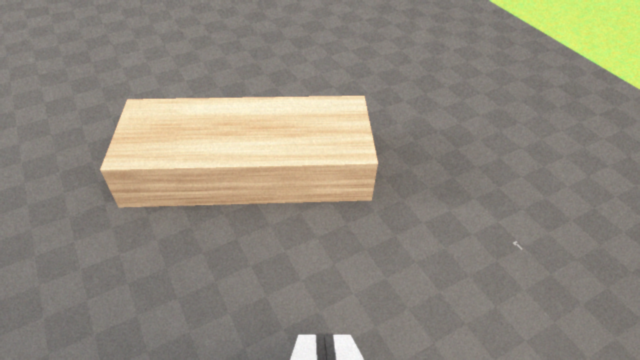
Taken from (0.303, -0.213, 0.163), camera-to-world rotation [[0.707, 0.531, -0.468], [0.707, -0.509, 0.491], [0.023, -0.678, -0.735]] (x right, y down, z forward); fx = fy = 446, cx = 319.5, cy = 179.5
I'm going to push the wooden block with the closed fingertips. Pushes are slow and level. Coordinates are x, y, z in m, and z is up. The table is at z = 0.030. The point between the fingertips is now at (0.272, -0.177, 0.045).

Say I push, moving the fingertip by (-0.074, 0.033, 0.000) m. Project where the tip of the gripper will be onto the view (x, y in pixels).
(247, 151)

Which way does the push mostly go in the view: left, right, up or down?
up

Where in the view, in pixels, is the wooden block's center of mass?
(247, 148)

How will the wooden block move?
It slides along with almost no turn.

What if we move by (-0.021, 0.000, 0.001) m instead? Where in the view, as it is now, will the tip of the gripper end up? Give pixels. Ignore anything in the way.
(272, 297)

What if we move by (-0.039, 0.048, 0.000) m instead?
(340, 181)
